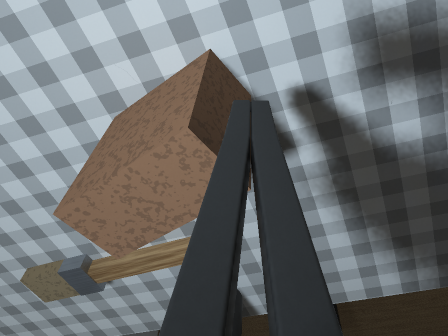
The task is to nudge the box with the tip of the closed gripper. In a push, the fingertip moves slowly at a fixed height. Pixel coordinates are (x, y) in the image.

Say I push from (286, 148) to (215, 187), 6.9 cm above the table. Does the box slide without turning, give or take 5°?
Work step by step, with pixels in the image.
In the image, it goes mostly left.
The center of mass is at (167, 145). Projected to the push's height, it's at (155, 181).
The push's line passes below the center of mass.
Pushing left, below the center of mass, turns it clockwise.
Answer: No
